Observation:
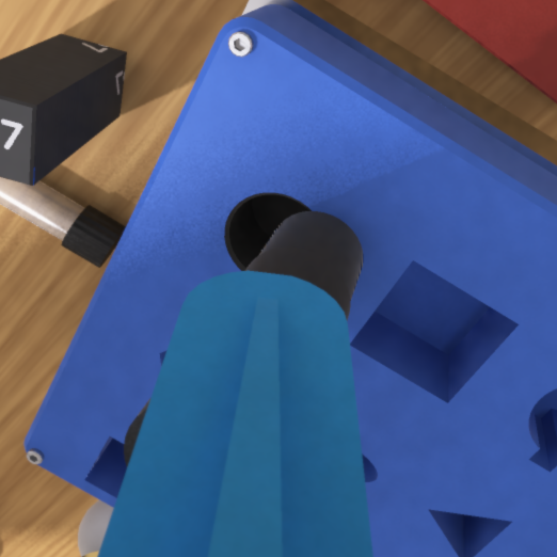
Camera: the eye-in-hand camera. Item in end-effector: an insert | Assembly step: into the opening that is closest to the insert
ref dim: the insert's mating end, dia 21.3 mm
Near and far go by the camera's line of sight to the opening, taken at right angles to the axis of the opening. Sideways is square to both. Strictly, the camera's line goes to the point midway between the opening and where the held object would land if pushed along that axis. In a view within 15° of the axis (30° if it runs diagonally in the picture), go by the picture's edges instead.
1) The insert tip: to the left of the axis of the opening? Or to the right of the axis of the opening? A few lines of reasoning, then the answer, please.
Leading end at (317, 252), opening at (274, 241)
Gap along the axis ≈ 0.5 mm
Pushed straight in, it lands at (318, 251)
Its miss has a component of 43.1 px to the right
Scale that way ≈ 4.4 px/mm
Offset = 43.1 / 4.4 = 9.8 mm
Final answer: right
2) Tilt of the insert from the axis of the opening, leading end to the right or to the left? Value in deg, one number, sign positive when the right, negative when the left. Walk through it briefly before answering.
Leading end at (317, 252)
10 mm back along its center line: (306, 274)
If it were straight, that would be at (308, 273)
The difference has a component of 1.4 px to the left
At about 4.71 px/mm, that's 1.4 / 4.71 = 0.3 mm
Its rear end leans asin(0.3 / 10) = 2° that way, so its leading end points to the right
Final answer: 2
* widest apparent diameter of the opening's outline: 98 px
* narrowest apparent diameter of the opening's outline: 84 px
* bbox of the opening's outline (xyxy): [228, 196, 322, 283]
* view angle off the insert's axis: 31 degrees
